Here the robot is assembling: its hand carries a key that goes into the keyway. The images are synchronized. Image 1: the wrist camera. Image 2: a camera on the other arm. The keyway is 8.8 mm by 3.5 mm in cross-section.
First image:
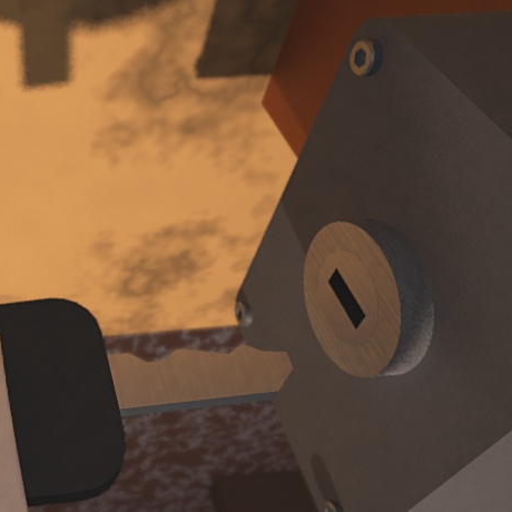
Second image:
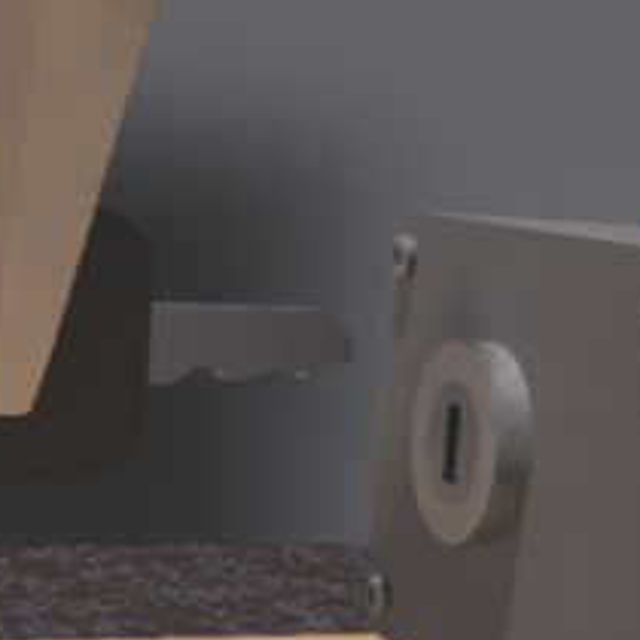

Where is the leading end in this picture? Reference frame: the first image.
[287, 364]

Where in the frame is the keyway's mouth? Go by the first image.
[346, 298]

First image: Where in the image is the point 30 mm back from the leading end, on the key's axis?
[65, 390]

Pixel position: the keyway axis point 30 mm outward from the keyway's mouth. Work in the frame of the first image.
[144, 312]

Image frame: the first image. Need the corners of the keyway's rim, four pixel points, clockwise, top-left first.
[336, 267], [366, 315], [356, 329], [328, 281]

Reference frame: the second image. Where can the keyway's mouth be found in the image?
[451, 443]

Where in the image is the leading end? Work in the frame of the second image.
[347, 347]

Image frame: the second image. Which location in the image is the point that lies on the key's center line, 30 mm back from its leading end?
[84, 342]

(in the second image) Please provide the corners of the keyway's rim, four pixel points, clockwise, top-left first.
[448, 402], [461, 406], [455, 485], [442, 480]

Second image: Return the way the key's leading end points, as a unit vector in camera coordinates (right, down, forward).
[0.87, -0.08, 0.49]

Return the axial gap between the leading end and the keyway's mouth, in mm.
13 mm

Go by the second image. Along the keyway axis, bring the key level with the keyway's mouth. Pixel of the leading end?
[458, 352]

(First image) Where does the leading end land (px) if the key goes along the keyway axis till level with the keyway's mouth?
[382, 357]

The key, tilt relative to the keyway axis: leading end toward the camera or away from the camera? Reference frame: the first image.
Toward

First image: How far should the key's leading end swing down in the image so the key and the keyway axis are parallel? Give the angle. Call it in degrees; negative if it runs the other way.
2

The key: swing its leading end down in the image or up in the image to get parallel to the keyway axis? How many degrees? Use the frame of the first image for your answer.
Down, 2°

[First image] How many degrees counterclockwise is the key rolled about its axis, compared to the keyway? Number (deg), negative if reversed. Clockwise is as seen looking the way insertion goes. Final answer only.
-3

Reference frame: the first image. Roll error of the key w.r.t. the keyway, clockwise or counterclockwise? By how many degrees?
Clockwise, 3°

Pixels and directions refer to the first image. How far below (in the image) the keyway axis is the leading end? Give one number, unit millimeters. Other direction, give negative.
9

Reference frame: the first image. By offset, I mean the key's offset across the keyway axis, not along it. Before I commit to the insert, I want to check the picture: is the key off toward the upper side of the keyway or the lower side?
It's off toward the lower side in the picture.

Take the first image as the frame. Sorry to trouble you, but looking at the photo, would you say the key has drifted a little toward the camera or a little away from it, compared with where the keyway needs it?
toward

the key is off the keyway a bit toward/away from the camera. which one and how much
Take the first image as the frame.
toward, 5 mm
